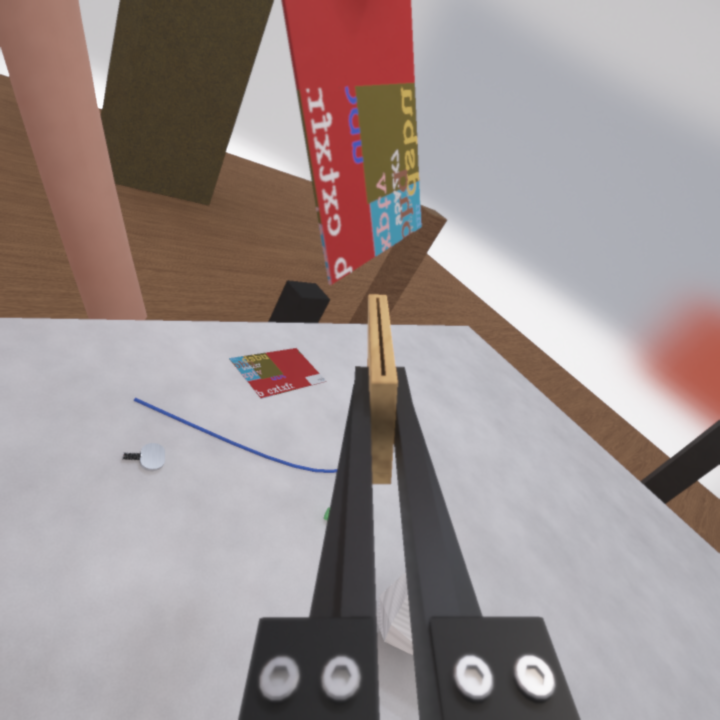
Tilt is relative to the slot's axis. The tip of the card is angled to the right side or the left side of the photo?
It is angled to the right side.
